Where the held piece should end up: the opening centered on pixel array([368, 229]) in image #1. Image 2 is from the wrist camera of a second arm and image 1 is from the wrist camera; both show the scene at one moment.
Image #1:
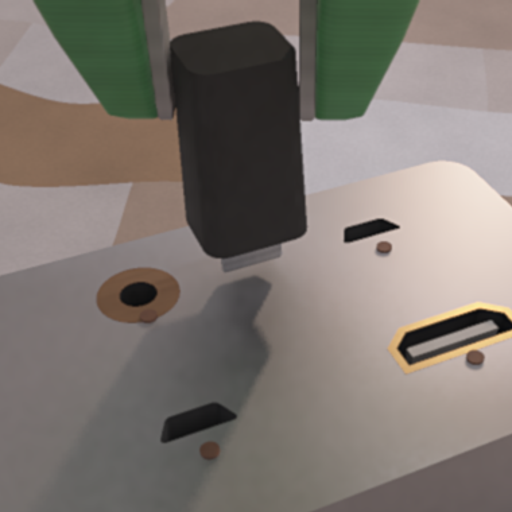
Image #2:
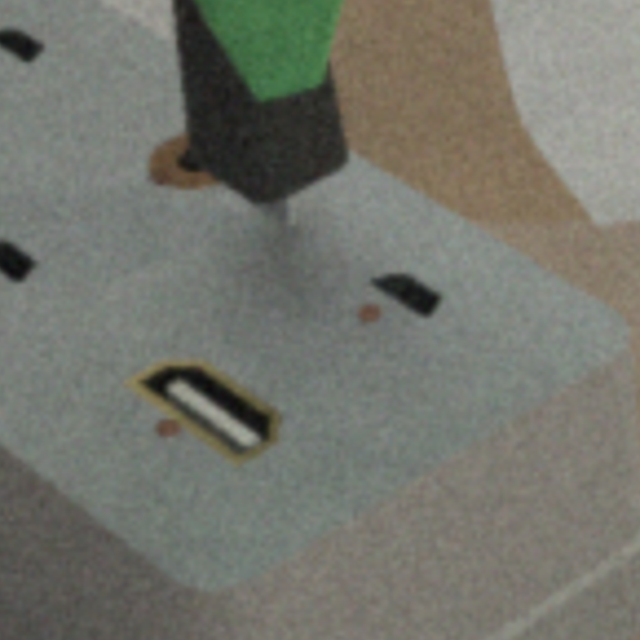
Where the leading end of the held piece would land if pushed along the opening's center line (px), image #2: [279, 222]
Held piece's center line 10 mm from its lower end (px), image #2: [262, 113]
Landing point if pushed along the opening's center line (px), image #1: [250, 269]
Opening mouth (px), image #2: [409, 292]
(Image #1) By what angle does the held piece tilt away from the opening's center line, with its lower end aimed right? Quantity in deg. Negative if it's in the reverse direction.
0
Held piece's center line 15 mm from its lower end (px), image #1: [240, 147]
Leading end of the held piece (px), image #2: [276, 206]
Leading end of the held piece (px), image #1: [249, 258]
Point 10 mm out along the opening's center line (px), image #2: [397, 197]
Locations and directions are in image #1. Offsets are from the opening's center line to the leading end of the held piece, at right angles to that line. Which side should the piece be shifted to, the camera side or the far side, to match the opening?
The far side, 8 mm.
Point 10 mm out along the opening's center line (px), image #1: [372, 161]
